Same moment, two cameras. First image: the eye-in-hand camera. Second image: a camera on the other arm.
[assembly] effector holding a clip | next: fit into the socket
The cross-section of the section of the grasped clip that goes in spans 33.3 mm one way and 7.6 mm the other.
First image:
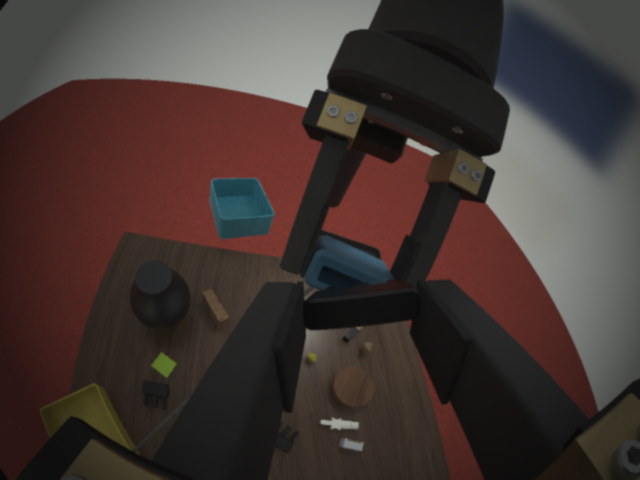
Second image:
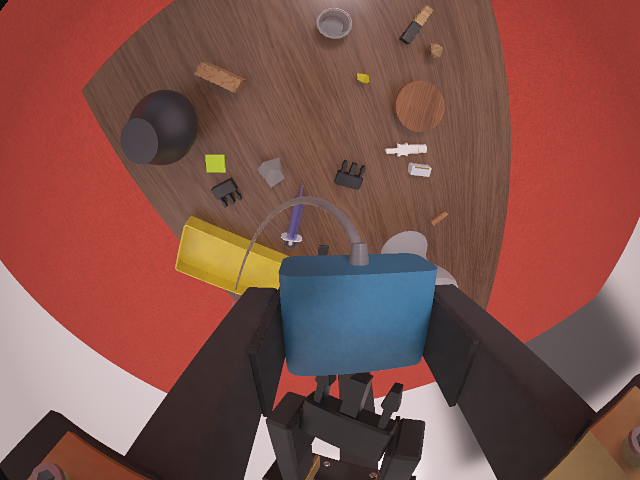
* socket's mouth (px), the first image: (352, 286)
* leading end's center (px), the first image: (361, 291)
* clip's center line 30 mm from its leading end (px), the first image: (361, 307)
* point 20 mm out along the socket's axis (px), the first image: (355, 306)
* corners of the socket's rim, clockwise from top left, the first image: (323, 264), (387, 292), (379, 306), (316, 279)
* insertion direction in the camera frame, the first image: [0.04, -0.22, 0.98]
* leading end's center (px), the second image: (362, 376)
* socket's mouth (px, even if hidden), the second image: (354, 357)
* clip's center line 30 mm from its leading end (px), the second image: (343, 433)
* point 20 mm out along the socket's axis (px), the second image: (351, 395)
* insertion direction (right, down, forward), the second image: [-0.01, -0.98, -0.19]
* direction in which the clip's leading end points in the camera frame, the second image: [0.19, -0.98, 0.00]
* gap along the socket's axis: 7 mm
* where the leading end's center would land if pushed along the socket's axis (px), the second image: (363, 360)
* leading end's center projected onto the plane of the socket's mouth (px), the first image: (360, 284)
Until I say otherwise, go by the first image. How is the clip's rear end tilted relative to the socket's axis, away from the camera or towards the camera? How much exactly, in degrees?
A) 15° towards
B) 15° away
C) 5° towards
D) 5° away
A
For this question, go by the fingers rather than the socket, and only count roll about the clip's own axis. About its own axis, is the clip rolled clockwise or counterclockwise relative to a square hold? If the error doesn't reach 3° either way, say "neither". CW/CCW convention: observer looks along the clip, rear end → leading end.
counterclockwise
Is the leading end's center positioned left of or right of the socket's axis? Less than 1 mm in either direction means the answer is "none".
right
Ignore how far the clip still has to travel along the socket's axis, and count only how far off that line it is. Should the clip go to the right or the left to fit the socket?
It should go to the left.
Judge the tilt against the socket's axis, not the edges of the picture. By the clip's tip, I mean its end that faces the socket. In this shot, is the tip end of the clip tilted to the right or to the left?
It's tilted to the right.
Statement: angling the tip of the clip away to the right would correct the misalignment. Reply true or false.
false
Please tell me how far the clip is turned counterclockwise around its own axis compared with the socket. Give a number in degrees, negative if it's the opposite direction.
33
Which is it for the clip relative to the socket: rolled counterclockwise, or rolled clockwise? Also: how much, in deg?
counterclockwise, 33°
